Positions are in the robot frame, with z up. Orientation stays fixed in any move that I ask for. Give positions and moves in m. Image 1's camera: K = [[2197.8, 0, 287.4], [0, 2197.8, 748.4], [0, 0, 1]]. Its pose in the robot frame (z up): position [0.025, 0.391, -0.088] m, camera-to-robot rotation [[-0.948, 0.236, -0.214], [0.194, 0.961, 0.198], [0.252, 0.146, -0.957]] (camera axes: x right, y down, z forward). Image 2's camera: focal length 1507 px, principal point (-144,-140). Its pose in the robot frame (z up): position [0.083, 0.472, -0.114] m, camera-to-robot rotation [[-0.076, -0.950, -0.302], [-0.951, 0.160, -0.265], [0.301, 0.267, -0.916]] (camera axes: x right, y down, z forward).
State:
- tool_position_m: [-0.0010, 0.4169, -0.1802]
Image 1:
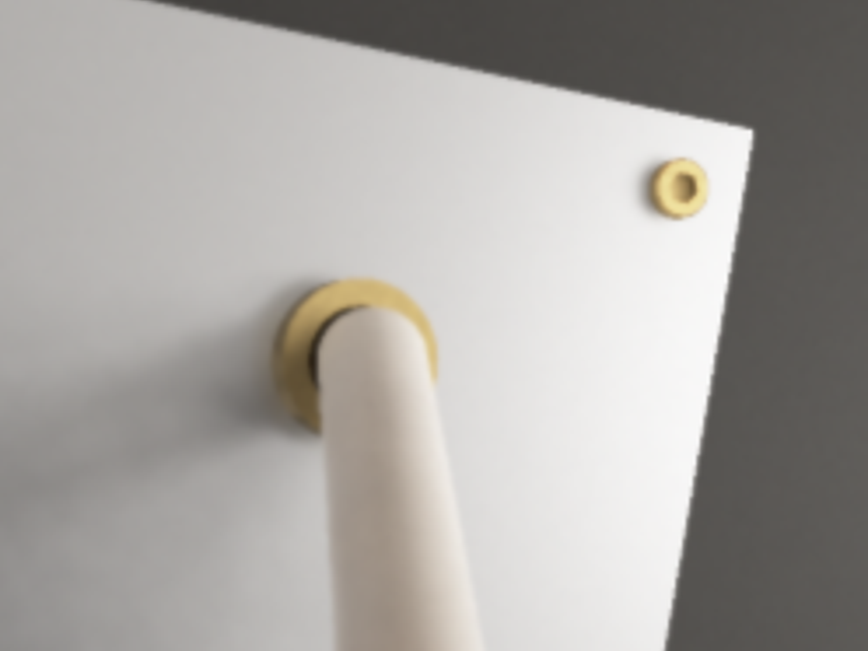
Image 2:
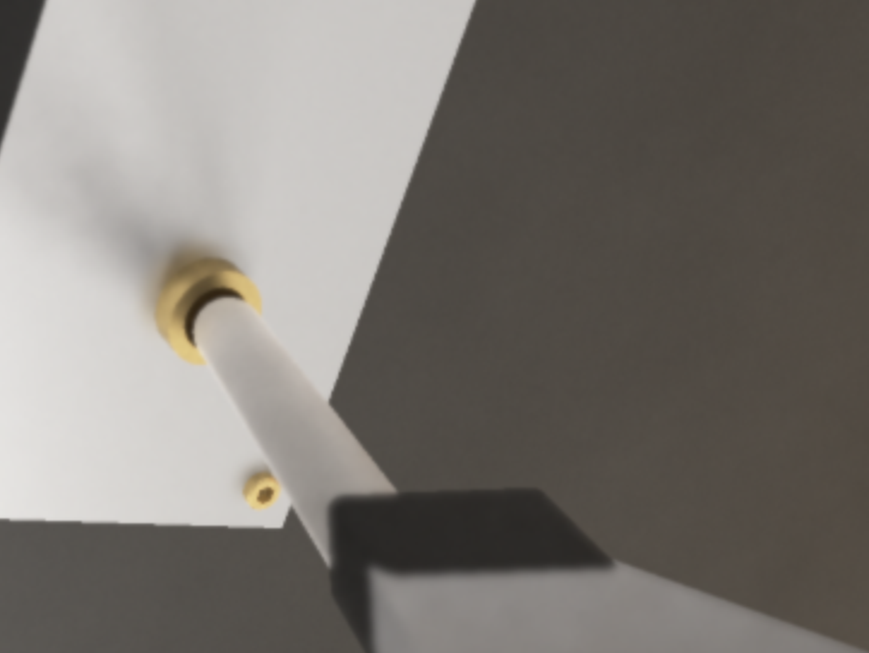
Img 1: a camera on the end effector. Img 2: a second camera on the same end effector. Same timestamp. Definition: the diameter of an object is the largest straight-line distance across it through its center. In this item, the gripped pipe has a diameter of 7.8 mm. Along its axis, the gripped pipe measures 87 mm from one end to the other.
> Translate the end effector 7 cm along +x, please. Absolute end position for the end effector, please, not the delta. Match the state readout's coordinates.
[0.0690, 0.4169, -0.1802]
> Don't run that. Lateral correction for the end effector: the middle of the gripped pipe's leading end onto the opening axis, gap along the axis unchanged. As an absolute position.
[-0.0010, 0.4169, -0.1802]
